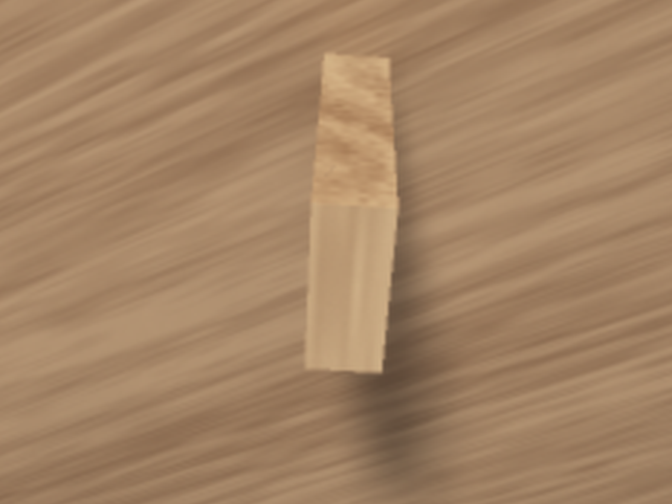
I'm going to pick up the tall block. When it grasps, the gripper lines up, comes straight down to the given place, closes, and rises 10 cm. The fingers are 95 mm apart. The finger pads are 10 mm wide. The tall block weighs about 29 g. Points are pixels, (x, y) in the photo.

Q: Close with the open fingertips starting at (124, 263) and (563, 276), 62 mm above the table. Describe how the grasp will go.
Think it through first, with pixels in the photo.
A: Way in: clear.
The fingers overlap it by 22 mm from their tips.
Width at the pads: 15 mm
Once gripped, the pads press on it head-on.
Weight: about 29 g
Center of mass: (350, 199), 7 mm horizontally from the middle of where it's gripped
The pads can hold that.
Answer: It's held firmly, and lifts cleanly.
